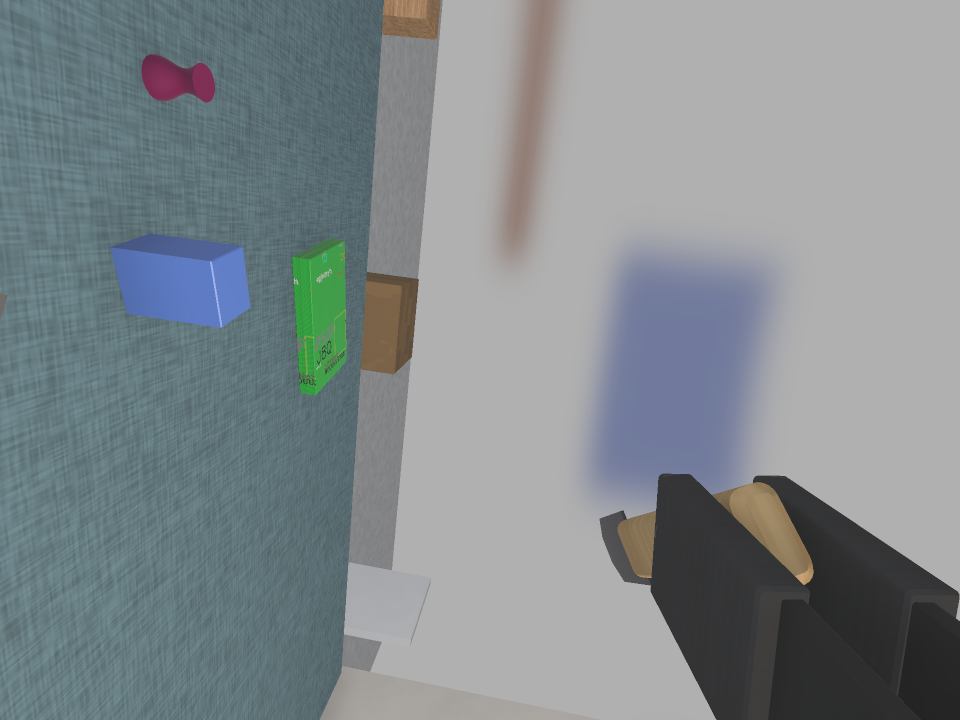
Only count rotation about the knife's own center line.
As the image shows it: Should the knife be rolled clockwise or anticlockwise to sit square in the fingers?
Clockwise
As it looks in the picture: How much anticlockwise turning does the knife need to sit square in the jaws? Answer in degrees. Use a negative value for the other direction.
-19
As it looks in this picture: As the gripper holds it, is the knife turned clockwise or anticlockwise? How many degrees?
Anticlockwise, 19 degrees
